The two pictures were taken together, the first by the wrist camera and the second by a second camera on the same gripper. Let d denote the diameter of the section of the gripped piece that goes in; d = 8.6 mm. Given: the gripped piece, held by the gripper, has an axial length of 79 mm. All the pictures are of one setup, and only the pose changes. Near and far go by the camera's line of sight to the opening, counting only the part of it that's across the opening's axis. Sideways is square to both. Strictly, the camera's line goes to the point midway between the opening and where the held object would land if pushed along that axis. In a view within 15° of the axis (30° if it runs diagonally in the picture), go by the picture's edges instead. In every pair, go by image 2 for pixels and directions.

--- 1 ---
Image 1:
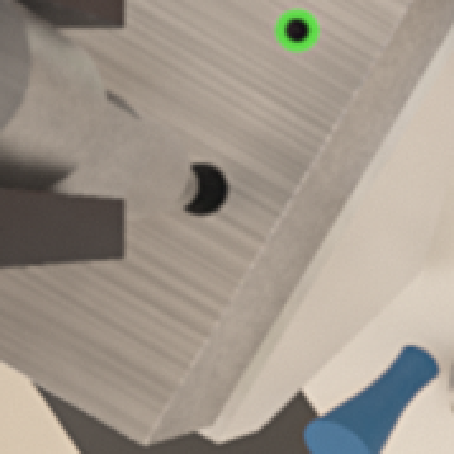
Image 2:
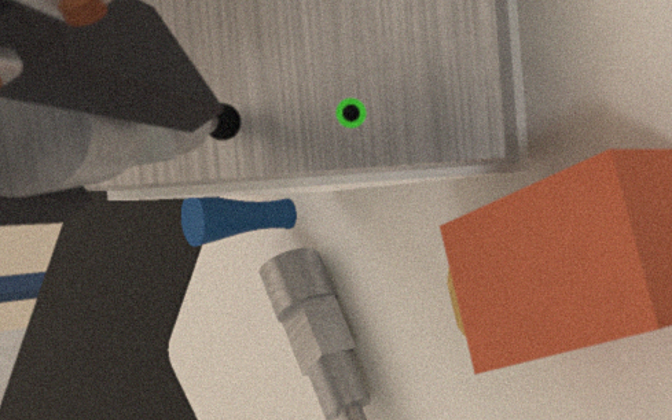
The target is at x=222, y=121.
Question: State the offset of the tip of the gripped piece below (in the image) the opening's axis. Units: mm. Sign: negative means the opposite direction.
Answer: 0
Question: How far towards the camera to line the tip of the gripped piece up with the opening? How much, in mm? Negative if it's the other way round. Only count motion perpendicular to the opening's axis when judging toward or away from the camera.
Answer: 0
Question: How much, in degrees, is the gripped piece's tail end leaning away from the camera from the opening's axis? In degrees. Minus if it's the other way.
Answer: -12

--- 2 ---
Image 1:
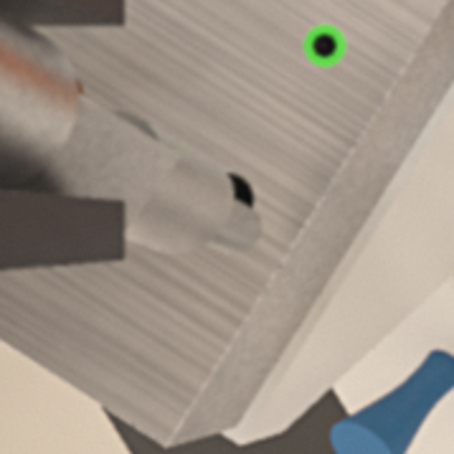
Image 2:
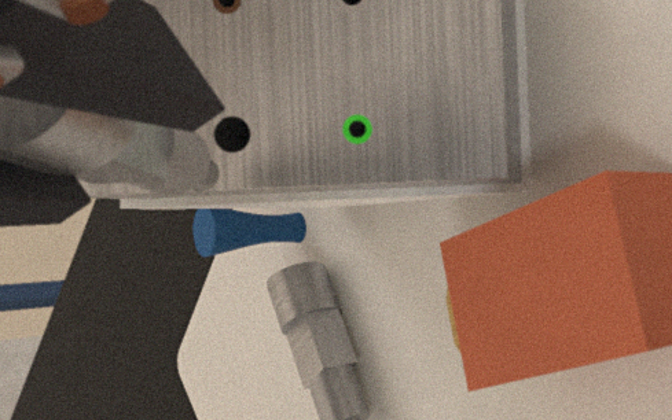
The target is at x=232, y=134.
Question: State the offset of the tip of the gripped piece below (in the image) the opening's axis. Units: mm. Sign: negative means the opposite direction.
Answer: 11
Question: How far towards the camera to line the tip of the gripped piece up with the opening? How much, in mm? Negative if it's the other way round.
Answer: -2
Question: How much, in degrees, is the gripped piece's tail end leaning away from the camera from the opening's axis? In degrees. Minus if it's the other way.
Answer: -9

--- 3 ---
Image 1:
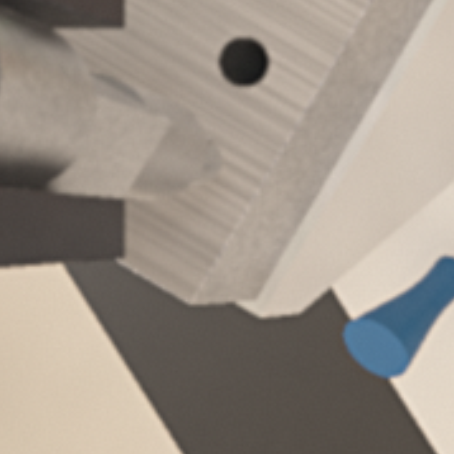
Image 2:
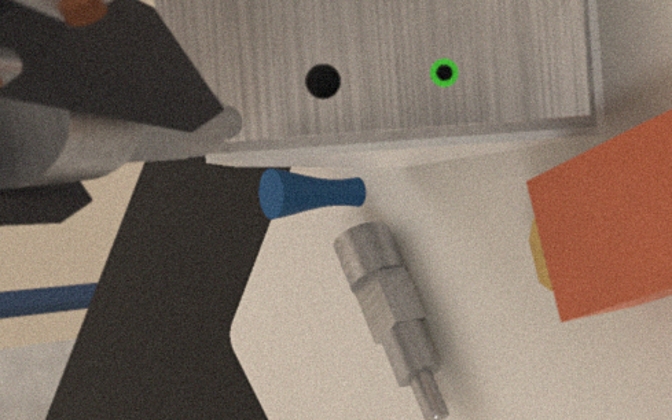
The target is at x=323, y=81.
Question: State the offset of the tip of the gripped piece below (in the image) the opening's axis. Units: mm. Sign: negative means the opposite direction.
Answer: 18
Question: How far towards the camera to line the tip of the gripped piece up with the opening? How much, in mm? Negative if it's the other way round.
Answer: 11
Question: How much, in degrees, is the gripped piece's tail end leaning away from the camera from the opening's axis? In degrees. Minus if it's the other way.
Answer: -7

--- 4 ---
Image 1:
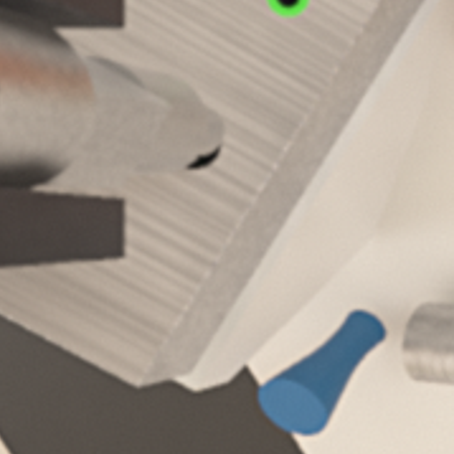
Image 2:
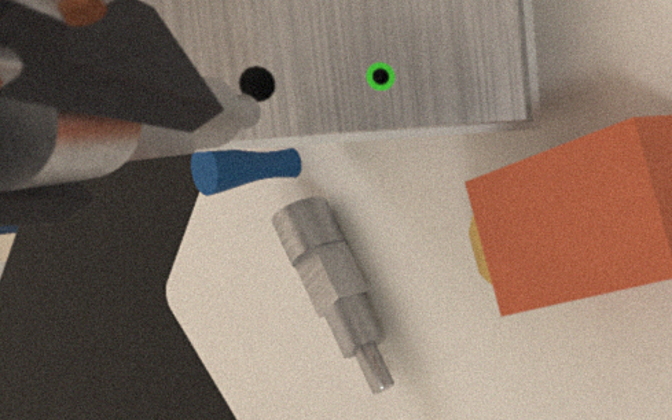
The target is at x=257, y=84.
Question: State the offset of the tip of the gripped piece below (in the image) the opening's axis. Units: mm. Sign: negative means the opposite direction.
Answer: 7
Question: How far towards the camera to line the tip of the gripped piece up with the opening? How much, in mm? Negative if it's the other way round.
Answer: -6
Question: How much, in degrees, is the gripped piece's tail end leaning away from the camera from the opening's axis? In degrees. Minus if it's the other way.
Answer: 3

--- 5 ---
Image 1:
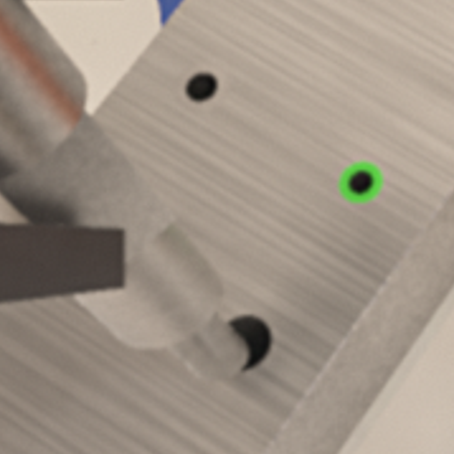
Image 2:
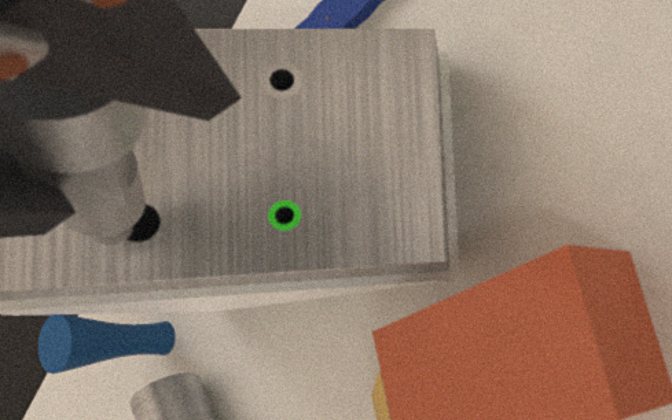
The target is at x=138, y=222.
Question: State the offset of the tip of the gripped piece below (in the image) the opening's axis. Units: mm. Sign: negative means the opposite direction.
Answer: 3
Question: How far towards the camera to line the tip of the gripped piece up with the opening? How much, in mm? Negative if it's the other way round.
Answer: 2
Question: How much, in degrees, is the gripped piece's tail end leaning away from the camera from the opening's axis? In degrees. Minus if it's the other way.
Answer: -11

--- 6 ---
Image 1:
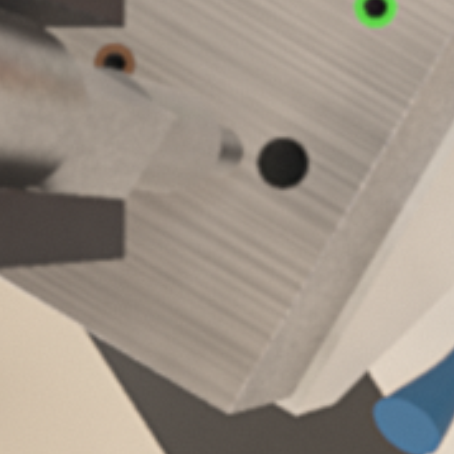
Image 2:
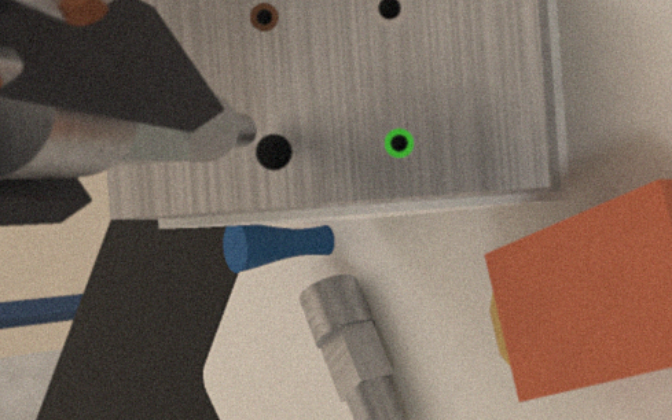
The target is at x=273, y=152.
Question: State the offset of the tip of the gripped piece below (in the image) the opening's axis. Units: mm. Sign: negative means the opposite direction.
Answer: -4
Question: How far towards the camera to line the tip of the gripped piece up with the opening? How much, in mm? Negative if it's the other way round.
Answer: 3
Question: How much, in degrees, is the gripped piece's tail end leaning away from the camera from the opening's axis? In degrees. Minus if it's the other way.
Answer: -3
